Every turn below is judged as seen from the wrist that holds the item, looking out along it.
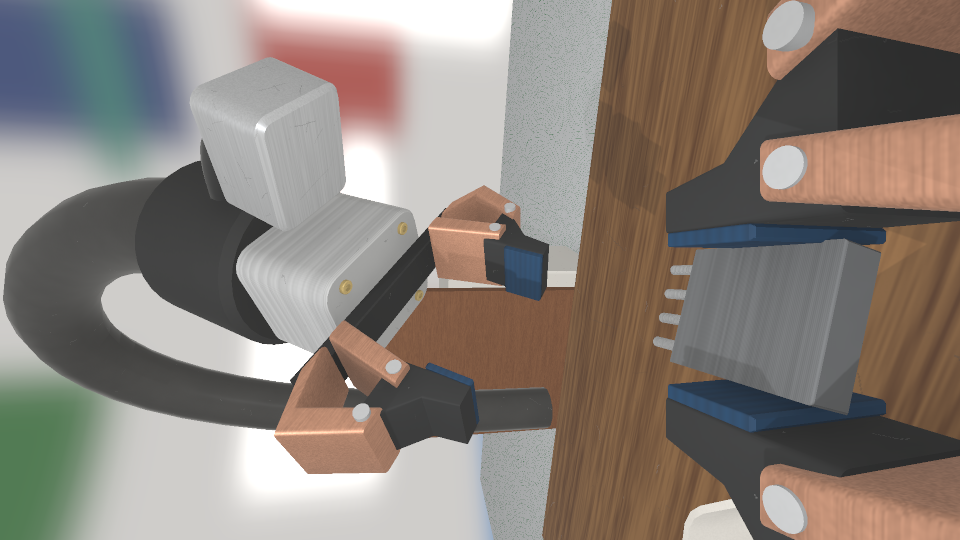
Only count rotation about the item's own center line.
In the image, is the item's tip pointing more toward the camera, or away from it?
away
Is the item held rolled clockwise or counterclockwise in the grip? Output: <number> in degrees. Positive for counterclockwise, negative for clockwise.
-16
